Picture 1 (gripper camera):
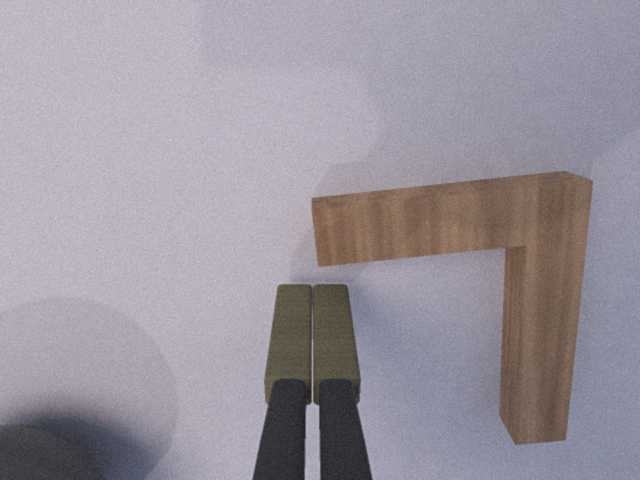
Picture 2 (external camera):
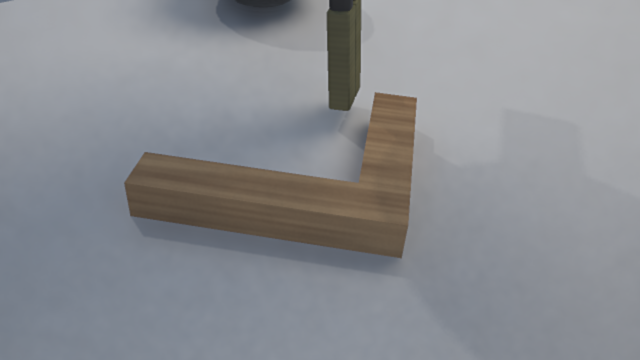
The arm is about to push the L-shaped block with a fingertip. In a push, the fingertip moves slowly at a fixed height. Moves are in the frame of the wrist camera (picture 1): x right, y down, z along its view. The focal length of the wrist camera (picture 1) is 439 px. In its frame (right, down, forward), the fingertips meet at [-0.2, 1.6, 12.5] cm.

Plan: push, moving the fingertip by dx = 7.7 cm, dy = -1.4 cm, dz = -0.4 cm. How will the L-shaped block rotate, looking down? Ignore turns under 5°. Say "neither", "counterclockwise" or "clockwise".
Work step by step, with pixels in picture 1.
The push goes from [312, 295] to [590, 246].
In picture 1, it goes mostly right.
The center of mass is at [491, 280].
The push's line passes above the center of mass.
Pushing right, above the center of mass, turns it clockwise.
Answer: clockwise

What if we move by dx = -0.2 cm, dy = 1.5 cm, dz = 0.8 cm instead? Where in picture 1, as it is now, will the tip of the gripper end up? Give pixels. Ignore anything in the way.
[305, 341]

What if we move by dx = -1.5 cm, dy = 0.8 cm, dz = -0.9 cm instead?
[256, 329]
